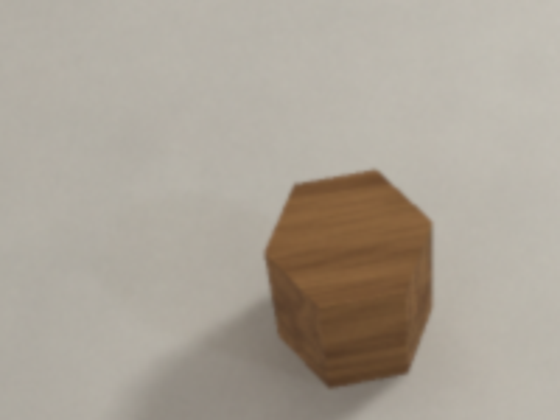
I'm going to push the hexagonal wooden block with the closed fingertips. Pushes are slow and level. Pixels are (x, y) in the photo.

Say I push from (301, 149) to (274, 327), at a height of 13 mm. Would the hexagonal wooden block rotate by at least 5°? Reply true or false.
true
